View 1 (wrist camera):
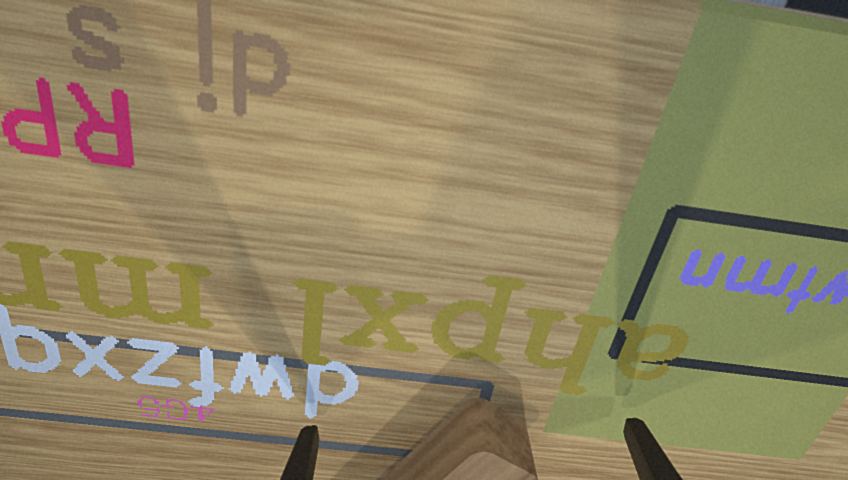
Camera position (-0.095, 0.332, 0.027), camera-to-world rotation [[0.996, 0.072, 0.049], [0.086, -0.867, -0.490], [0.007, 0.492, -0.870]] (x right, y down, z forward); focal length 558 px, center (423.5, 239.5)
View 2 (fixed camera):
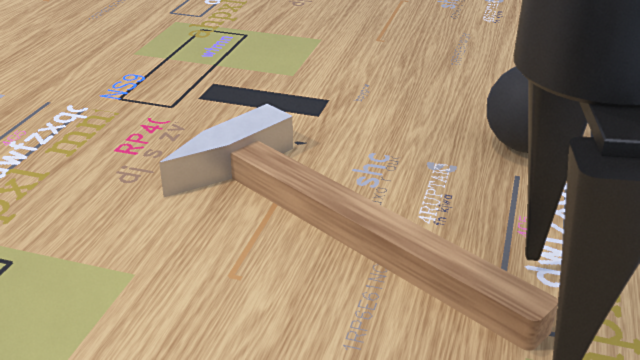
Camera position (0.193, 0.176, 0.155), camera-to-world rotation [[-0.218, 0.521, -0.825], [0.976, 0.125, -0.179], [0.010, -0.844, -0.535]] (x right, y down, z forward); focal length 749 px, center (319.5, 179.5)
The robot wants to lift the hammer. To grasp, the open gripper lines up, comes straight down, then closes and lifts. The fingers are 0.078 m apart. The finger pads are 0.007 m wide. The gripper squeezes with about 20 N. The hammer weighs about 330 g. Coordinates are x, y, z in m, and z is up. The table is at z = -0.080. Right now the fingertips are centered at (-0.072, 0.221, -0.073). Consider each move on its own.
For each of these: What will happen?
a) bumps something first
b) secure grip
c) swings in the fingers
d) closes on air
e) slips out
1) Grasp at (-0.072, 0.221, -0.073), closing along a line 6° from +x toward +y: e
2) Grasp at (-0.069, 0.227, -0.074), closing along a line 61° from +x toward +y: a
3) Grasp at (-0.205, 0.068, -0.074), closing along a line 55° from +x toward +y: b
